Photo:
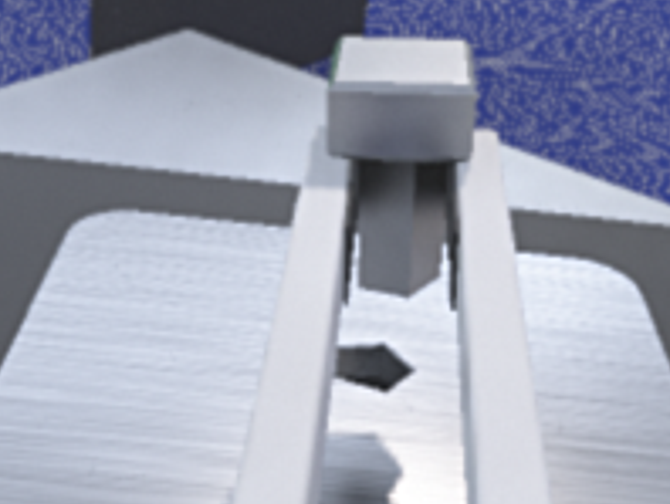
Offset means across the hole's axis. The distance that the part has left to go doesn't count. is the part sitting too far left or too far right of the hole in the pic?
too far right
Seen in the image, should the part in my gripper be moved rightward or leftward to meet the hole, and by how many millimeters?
Leftward, 1.5 mm
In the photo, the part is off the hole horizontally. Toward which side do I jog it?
The left side
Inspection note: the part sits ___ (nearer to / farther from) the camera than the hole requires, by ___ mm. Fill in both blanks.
Nearer to, 6.4 mm
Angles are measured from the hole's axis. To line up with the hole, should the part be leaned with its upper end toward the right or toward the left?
Its upper end should be leaned toward the right.
